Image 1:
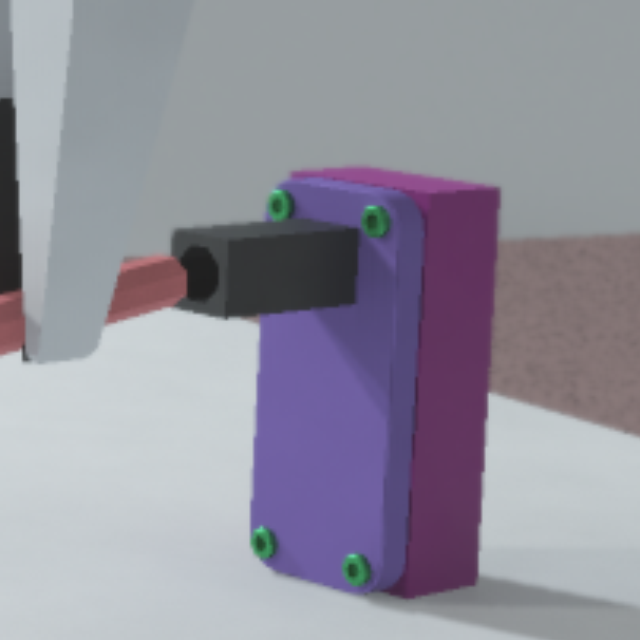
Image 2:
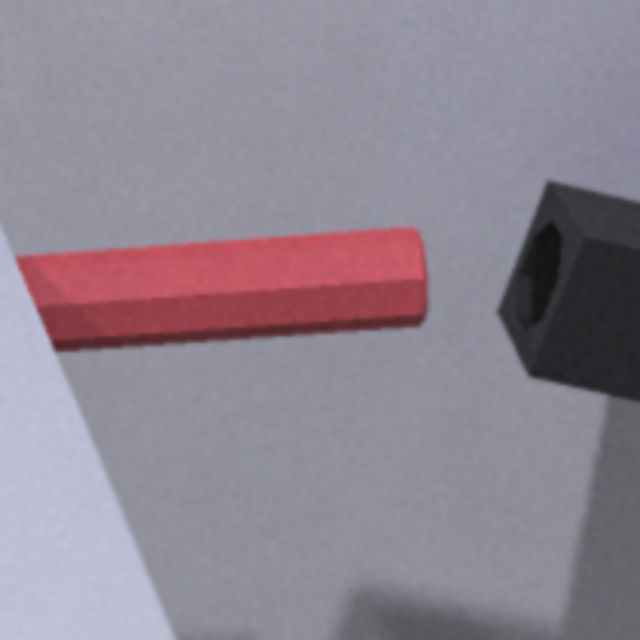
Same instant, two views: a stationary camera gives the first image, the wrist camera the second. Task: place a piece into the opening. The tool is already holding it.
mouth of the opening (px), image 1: (198, 274)
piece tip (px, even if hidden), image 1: (166, 280)
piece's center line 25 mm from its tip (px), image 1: (101, 297)
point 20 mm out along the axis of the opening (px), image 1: (120, 281)
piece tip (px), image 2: (421, 276)
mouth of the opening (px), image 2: (538, 276)
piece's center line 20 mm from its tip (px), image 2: (217, 291)
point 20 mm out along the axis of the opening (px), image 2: (342, 231)
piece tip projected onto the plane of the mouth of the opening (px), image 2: (528, 301)
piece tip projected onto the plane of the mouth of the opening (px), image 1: (208, 275)
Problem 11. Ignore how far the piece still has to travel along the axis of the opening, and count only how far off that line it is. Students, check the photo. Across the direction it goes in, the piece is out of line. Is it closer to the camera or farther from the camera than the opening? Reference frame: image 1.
Closer
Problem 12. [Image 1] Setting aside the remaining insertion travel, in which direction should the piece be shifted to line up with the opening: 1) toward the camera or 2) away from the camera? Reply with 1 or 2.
2
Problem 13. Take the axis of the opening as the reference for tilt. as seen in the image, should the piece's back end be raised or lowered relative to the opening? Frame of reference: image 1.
it should be raised.
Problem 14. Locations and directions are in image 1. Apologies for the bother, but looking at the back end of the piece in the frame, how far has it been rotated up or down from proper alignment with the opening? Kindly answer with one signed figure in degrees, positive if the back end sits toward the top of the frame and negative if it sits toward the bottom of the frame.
-4°
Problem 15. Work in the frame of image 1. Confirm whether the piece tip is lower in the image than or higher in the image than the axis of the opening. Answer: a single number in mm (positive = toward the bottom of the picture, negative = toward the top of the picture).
1
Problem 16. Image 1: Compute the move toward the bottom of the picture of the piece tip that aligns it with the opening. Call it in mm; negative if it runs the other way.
-1
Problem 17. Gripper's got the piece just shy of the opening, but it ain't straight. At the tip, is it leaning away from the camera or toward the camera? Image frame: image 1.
Away
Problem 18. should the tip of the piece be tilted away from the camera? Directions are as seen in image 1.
no
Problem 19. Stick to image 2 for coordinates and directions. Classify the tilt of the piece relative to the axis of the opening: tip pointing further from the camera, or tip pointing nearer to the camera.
nearer
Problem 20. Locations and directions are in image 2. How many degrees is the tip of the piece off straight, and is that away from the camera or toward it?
7°, toward the camera
